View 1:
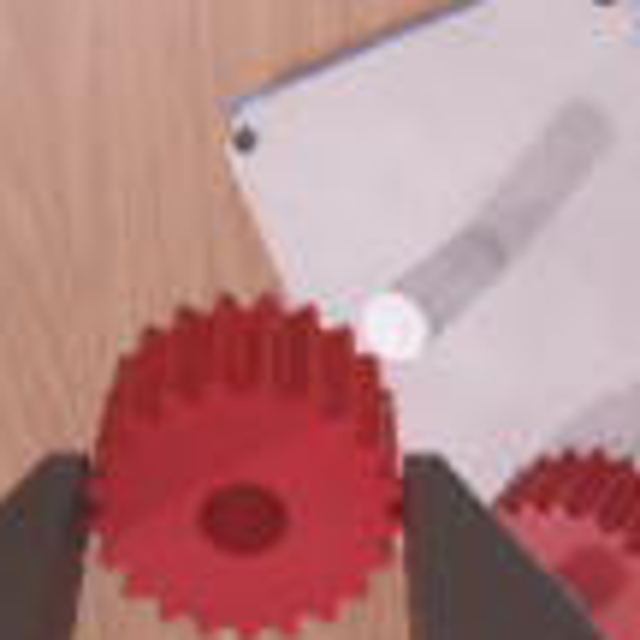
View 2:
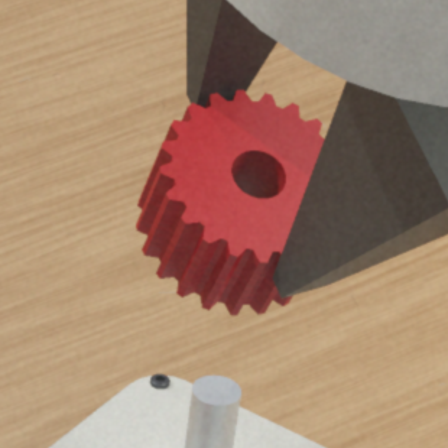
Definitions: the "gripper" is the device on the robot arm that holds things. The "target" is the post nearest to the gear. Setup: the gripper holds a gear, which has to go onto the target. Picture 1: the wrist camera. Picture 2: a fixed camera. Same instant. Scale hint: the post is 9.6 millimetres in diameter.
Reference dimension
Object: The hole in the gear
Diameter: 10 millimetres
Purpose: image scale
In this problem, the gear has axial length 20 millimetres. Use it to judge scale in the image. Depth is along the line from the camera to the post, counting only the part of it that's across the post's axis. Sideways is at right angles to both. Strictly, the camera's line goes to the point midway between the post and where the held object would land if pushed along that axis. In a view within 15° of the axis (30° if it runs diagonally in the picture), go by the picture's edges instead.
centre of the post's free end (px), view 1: (394, 327)
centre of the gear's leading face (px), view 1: (249, 421)
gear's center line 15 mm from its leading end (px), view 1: (245, 493)
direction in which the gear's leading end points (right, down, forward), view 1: [0.00, -0.49, 0.87]
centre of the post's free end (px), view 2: (216, 390)
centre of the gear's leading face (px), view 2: (230, 230)
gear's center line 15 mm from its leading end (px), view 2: (251, 189)
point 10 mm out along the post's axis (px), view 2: (222, 348)
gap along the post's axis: 34 mm
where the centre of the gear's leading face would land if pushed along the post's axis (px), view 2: (210, 379)
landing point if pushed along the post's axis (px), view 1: (372, 319)
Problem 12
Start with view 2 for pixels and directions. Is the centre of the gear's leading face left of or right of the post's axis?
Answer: left
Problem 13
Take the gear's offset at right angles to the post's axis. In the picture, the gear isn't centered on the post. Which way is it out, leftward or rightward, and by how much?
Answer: Leftward, 2 mm
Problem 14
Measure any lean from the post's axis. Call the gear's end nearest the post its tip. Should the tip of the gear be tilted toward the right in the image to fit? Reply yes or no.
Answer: yes
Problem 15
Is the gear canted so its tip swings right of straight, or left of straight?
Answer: Left
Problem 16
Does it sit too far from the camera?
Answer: Yes.
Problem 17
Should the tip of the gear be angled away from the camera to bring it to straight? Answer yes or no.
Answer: no
